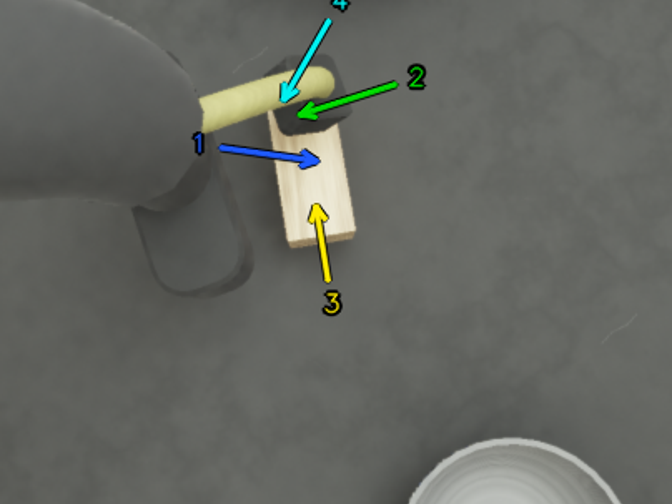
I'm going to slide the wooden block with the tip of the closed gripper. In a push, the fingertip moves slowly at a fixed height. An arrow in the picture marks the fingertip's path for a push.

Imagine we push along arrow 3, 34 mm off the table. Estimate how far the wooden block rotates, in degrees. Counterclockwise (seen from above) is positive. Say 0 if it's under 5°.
0
